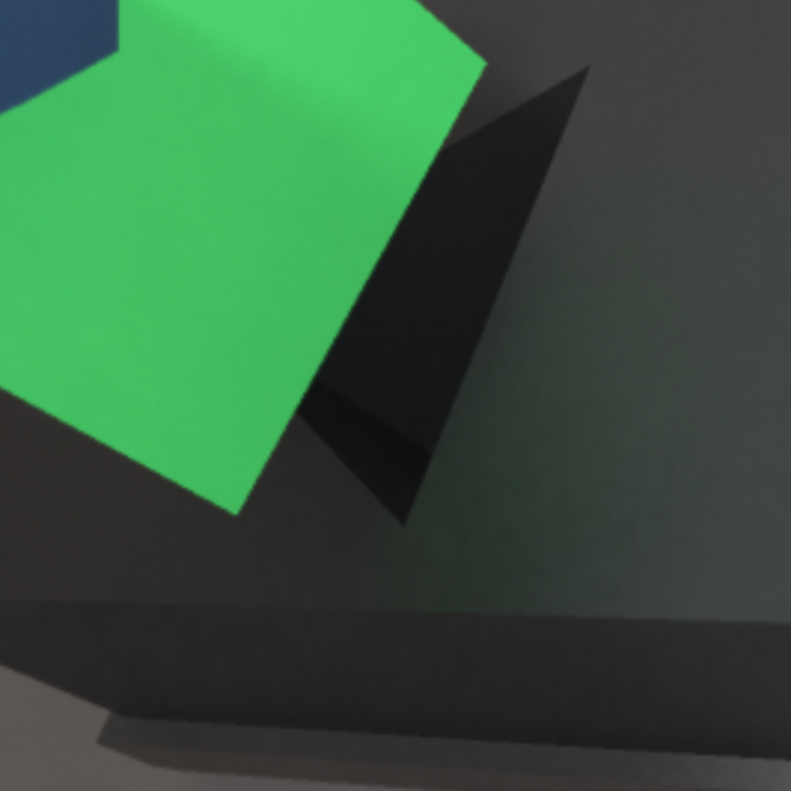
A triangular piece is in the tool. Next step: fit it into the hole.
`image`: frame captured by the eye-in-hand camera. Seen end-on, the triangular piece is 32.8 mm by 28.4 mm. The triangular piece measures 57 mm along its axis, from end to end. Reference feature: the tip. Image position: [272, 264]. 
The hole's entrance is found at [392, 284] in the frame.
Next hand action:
Roll the triangular piece 7.3 degrees anticlockwise, as seen from its tail end. Move the triangular piece 3.3 mm toward the top of the picture and 2.1 mm nearer to the camera. Then push it straight in.
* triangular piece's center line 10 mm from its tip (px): [159, 187]

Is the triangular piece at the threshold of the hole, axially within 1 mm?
no
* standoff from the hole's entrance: 7.0 mm
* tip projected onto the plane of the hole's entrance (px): [344, 313]
